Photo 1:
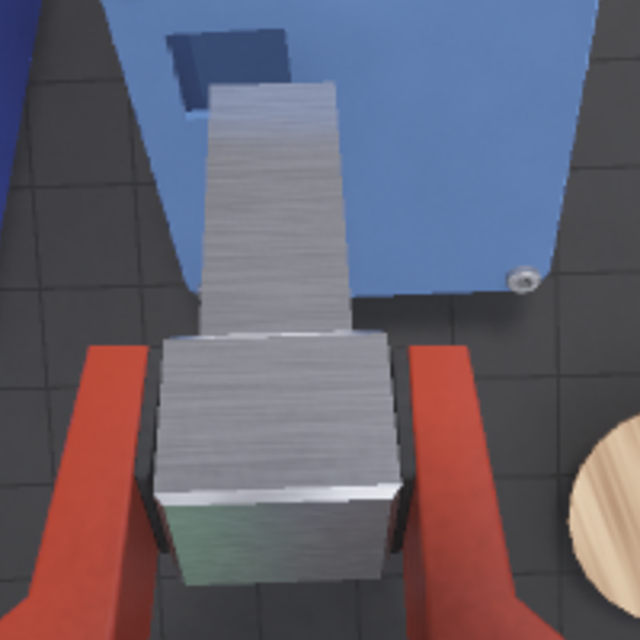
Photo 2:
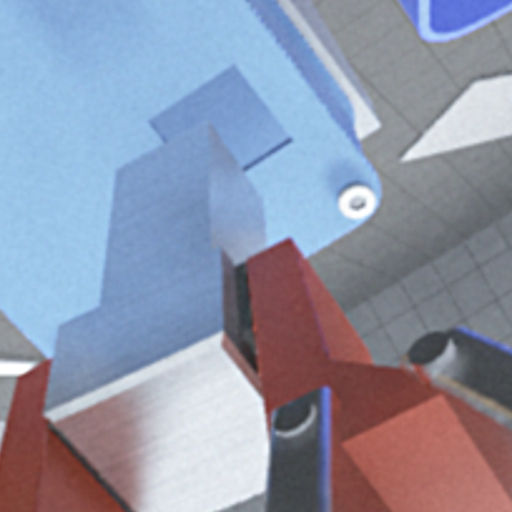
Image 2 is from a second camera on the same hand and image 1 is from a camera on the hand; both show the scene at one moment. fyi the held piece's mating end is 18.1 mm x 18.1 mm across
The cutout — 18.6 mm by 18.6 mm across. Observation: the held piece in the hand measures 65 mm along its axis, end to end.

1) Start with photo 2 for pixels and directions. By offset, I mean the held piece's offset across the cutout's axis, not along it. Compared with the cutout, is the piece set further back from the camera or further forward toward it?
Further back
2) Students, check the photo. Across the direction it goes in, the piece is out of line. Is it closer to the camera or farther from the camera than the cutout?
Farther
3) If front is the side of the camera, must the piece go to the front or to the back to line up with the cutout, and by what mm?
To the front, 4 mm.
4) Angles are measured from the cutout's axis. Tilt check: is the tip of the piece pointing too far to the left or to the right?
right
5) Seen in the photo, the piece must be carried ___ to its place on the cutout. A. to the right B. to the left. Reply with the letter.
A
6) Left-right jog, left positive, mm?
-6 mm
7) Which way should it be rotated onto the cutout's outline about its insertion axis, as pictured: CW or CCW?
CCW
